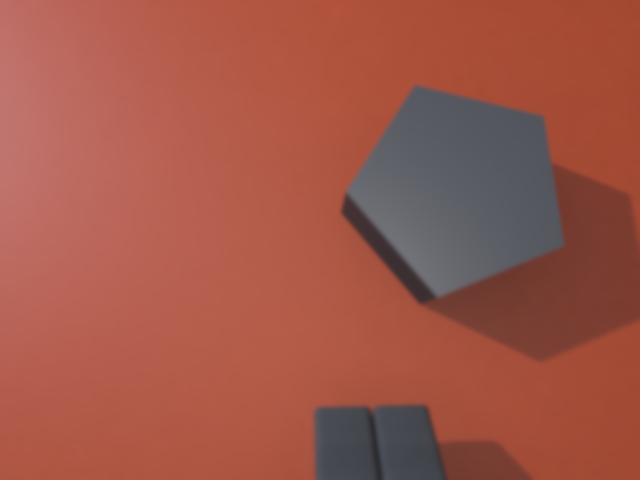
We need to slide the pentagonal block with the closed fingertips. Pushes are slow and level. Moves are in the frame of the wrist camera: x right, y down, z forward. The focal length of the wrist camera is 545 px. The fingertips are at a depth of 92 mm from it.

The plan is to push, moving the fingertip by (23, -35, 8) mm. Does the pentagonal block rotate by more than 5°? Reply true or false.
true
